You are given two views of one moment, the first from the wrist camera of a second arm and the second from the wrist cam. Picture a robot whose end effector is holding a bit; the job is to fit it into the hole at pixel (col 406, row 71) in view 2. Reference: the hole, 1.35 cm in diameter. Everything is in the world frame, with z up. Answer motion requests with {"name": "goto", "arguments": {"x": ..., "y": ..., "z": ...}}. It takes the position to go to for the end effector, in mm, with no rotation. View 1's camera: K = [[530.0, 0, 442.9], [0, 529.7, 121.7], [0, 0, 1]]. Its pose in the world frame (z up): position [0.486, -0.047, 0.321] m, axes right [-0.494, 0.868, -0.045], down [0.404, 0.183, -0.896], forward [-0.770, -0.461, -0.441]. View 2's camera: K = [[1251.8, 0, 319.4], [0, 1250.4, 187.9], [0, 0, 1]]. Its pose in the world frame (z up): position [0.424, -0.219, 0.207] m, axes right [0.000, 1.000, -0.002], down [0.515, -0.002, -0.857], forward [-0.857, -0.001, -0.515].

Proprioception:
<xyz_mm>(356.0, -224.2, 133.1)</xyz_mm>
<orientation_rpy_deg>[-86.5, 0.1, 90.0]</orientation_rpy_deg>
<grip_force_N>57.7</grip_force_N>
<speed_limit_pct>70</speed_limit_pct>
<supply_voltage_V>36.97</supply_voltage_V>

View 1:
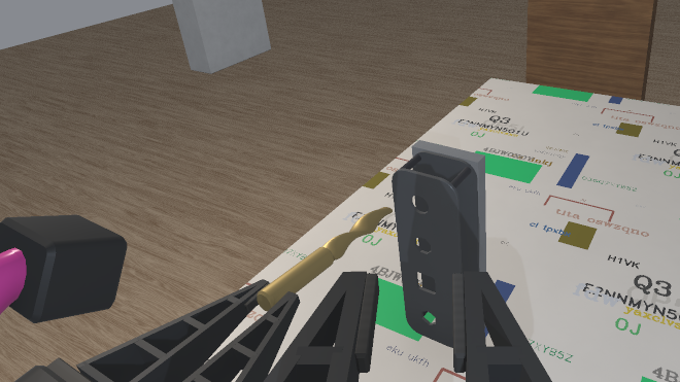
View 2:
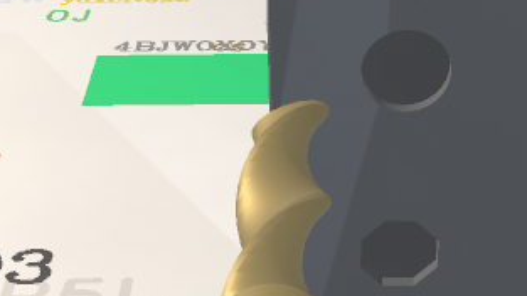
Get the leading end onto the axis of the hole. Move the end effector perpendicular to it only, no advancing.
{"name": "goto", "arguments": {"x": 356.0, "y": -207.2, "z": 134.4}}
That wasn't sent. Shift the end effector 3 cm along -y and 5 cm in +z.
{"name": "goto", "arguments": {"x": 356.0, "y": -254.2, "z": 183.1}}
